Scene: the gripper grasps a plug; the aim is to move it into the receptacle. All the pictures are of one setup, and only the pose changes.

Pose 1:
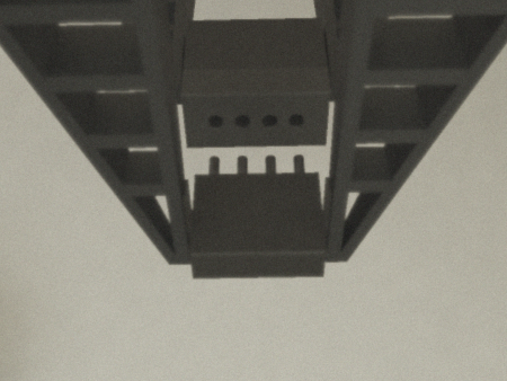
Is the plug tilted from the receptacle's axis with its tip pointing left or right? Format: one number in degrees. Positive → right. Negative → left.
0

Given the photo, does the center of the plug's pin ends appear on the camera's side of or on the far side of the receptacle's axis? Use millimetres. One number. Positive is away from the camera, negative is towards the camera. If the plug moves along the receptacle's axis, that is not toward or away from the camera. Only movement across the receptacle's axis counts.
0.0

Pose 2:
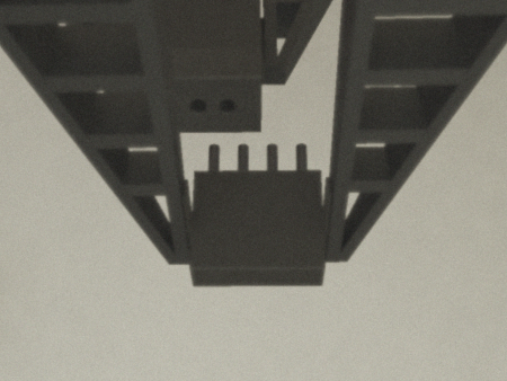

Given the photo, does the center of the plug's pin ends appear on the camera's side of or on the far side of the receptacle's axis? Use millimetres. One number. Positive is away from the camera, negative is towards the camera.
2.2

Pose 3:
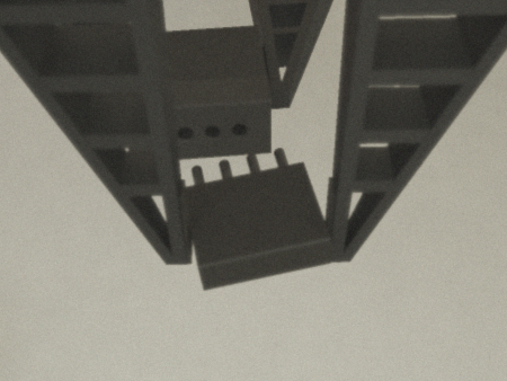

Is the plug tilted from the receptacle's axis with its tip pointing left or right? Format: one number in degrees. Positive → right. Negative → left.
-5

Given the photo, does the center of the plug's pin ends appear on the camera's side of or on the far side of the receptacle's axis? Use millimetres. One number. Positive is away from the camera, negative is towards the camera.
-0.2

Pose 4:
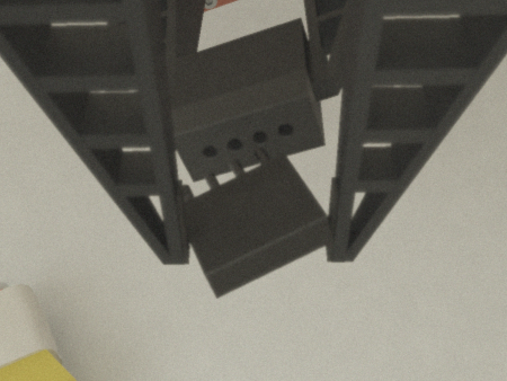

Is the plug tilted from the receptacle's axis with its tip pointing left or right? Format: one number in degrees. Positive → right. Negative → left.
-18

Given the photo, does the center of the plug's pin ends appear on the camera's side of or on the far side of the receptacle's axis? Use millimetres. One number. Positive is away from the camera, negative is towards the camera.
-0.5

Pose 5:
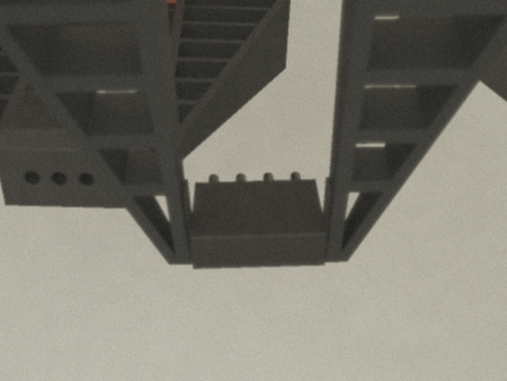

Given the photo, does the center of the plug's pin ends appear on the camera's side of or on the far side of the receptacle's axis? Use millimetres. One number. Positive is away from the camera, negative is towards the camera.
-7.9

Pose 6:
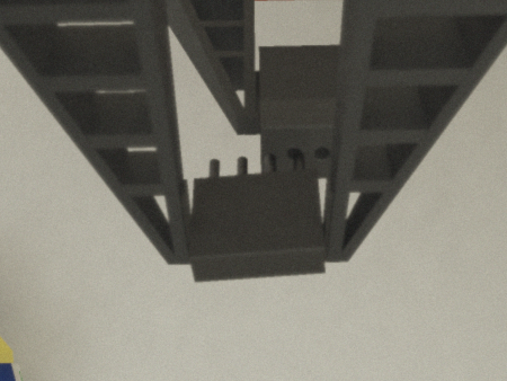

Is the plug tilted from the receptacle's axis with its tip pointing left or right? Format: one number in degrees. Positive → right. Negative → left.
0

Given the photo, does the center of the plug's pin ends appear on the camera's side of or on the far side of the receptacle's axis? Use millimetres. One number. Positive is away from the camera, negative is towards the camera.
-2.0
